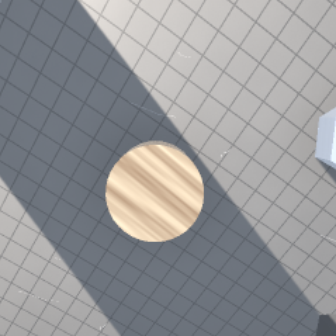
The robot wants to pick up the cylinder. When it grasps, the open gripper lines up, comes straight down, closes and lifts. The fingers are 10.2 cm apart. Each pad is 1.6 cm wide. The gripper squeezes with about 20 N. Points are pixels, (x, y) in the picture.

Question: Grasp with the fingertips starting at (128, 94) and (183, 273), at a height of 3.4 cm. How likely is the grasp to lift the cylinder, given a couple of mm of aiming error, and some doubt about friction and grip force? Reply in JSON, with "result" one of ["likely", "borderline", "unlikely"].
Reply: {"result": "borderline"}
